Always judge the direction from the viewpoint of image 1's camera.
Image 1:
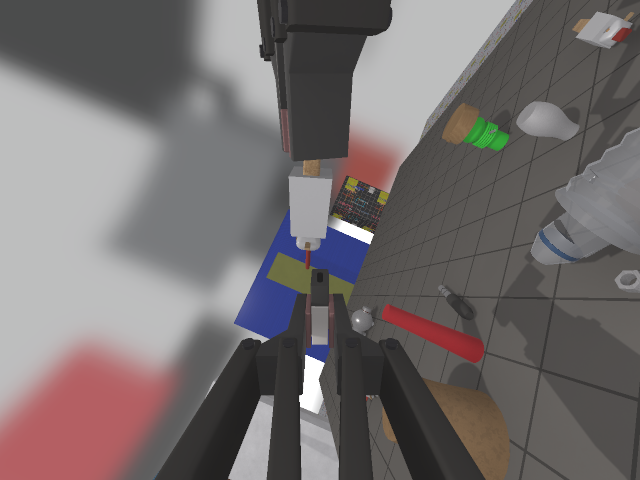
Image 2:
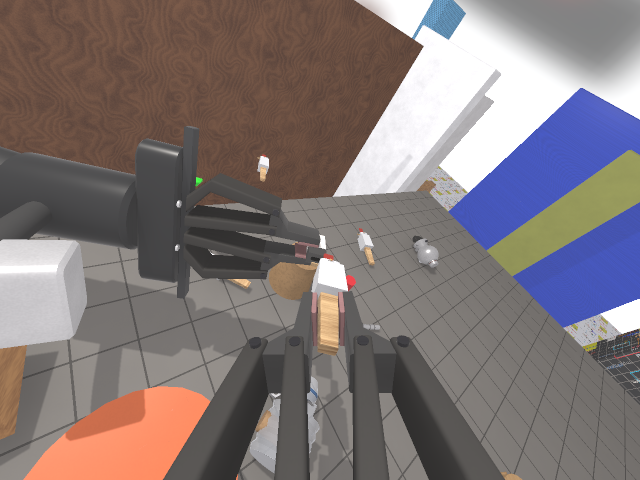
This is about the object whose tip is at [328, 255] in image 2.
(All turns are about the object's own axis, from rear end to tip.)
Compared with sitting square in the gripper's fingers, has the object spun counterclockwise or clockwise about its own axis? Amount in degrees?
18° clockwise
